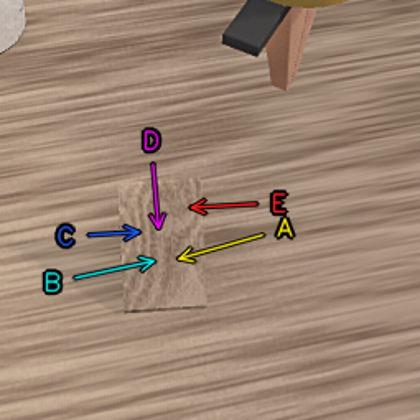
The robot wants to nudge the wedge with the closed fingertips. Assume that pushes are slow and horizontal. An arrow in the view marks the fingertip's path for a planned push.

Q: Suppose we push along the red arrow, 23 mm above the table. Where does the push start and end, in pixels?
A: From (256, 203) to (191, 207)

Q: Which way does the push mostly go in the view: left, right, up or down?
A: left

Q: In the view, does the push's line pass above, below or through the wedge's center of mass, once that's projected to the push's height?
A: Above it

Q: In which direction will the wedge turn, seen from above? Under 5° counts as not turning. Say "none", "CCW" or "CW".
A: CCW
